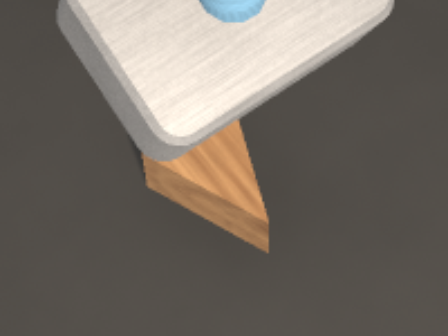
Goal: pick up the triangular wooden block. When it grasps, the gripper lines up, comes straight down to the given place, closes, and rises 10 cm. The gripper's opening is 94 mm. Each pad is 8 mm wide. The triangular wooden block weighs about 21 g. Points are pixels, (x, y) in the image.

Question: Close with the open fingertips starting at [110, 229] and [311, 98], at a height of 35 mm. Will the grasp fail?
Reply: Yes.
